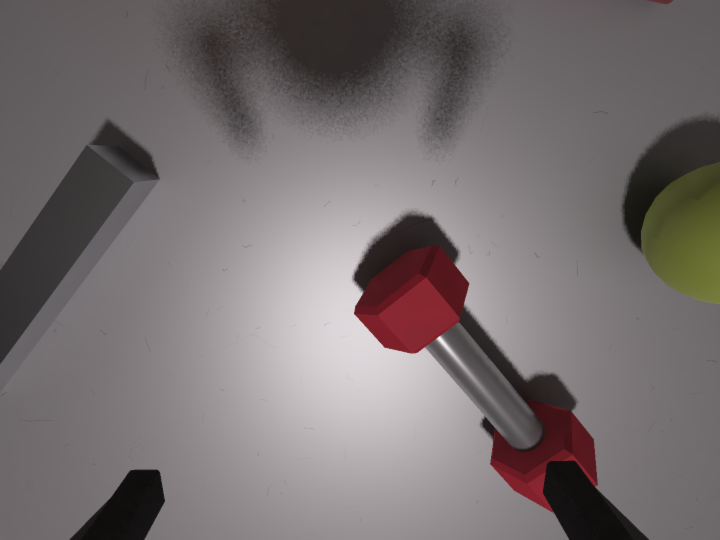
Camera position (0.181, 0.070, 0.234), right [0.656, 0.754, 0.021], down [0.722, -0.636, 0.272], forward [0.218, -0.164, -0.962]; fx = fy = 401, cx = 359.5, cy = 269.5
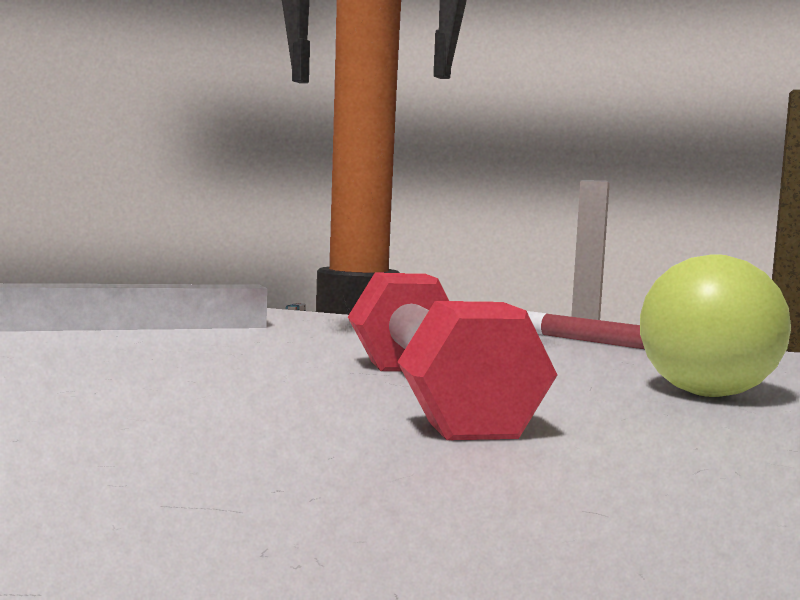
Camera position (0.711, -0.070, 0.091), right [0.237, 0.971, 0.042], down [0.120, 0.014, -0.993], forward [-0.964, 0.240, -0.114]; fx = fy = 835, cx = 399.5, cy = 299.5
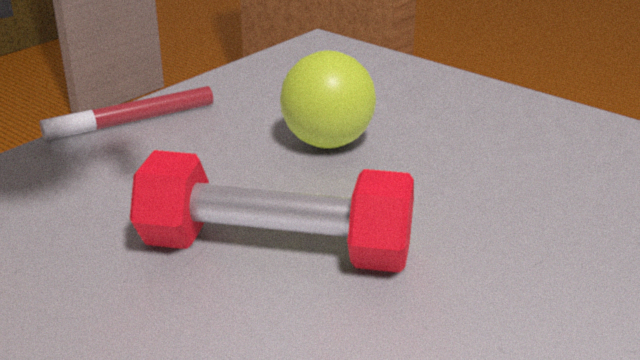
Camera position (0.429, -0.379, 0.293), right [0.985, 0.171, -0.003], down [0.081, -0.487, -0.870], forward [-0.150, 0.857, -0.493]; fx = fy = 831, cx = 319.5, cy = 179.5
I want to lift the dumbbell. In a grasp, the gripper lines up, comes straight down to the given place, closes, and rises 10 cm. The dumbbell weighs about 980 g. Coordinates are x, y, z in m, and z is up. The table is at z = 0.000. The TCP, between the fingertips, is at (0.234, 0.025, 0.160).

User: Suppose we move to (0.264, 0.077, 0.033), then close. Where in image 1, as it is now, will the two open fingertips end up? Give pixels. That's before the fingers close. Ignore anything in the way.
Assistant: (383, 272) and (545, 270)

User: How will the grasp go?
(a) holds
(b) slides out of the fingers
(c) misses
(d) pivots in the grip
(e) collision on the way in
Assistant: b

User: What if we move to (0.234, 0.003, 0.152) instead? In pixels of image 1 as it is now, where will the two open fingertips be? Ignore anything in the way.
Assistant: (119, 506) and (456, 498)
